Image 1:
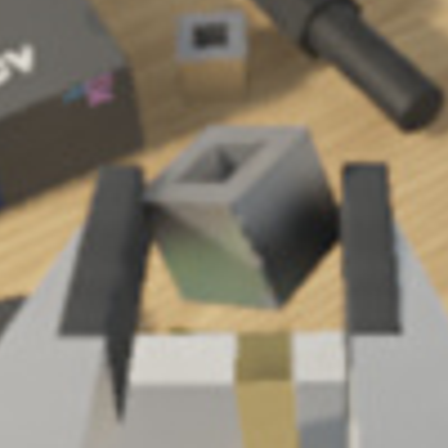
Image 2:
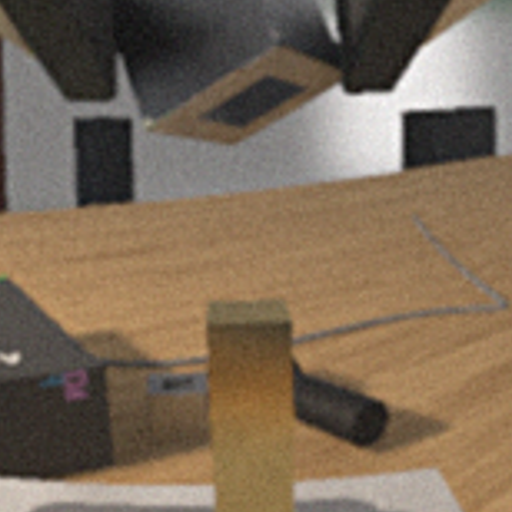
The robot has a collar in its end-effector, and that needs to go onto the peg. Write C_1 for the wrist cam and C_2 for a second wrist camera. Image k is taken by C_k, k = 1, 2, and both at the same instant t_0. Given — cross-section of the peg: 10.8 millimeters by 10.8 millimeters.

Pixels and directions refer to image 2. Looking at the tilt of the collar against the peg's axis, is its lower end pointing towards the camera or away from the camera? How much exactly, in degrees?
towards, 22°
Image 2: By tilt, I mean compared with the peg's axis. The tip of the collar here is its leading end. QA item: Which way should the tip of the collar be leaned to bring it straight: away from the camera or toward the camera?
The tip should be leaned 22° away from the camera.
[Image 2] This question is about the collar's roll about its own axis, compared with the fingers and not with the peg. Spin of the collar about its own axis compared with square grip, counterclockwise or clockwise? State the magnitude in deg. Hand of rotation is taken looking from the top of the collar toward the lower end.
clockwise, 34°
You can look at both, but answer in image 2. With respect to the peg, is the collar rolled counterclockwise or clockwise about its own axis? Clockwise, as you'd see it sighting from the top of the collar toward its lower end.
clockwise
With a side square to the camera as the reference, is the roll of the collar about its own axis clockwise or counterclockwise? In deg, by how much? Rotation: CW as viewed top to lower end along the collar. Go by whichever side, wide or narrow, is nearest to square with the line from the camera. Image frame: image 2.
clockwise, 24°
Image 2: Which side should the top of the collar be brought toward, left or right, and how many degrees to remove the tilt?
Right, 19°
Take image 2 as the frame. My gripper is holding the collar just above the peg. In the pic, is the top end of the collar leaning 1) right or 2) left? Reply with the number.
2
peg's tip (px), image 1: [263, 355]
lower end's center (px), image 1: [266, 266]
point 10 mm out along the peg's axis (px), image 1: [261, 326]
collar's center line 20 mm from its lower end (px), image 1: [220, 163]
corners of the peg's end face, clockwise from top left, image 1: [234, 331], [293, 330], [294, 381], [233, 382]
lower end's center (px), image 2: [254, 103]
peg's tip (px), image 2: [247, 310]
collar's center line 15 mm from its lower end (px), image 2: [215, 9]
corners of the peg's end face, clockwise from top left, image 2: [207, 301], [284, 298], [291, 320], [206, 324]
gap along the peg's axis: 28 mm
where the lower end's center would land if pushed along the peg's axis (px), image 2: [260, 310]
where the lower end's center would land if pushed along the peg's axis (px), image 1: [273, 355]
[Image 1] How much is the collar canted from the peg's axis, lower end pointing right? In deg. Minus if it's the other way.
17
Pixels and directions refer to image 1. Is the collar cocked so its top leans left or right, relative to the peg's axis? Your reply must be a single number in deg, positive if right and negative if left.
-17
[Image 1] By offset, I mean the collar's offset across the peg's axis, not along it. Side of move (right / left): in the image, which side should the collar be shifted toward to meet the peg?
Left
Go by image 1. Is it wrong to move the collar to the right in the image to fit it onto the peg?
Yes
